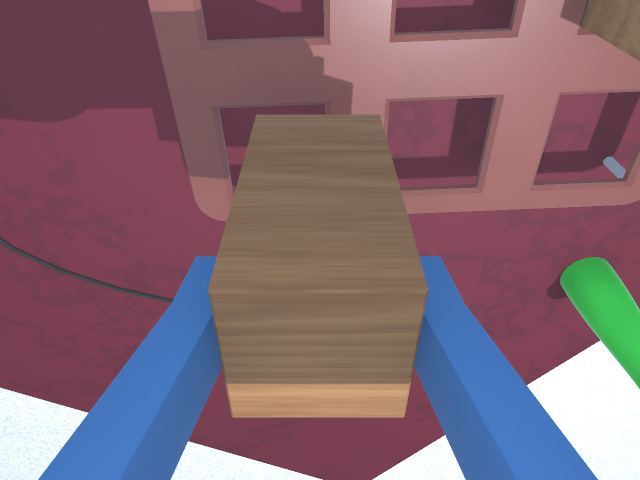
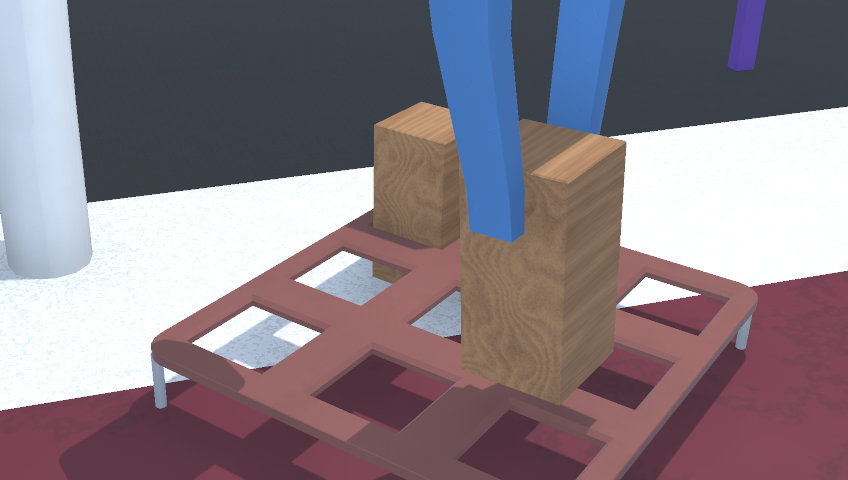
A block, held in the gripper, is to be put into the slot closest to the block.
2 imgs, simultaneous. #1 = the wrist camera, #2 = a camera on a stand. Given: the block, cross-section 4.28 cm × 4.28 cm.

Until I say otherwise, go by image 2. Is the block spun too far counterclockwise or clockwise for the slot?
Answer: Clockwise

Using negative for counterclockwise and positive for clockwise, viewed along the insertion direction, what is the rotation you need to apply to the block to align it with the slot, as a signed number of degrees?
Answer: -2°

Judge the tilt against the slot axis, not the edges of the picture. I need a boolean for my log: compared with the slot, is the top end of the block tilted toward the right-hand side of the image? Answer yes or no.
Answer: no

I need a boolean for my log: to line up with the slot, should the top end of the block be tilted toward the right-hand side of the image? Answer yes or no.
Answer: yes

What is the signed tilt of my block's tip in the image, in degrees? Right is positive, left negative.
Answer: 3°

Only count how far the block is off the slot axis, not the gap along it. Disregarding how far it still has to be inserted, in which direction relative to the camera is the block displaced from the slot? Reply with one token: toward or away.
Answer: away

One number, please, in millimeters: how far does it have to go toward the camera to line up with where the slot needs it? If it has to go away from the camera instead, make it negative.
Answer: +19 mm

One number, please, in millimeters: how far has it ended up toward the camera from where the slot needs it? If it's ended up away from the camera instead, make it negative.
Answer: -19 mm
